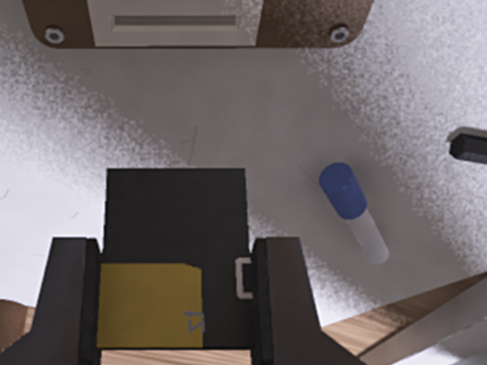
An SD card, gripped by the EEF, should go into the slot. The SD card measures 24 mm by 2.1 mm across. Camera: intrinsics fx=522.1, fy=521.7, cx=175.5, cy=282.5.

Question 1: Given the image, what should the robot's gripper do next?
It's lined up and straight, so push it straight in.
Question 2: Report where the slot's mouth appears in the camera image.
(175,23)
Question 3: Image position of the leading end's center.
(176,170)
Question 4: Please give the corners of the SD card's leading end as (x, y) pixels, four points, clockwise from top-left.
(106,167), (245,167), (243,173), (108,173)
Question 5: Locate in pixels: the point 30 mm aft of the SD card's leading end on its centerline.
(176,336)
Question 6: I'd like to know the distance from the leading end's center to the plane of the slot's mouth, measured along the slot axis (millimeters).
34.1 mm
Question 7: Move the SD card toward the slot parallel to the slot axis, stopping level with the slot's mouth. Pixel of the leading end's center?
(175,23)
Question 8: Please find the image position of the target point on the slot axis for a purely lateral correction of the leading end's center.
(175,170)
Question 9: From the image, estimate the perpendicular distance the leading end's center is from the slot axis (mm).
0.0 mm
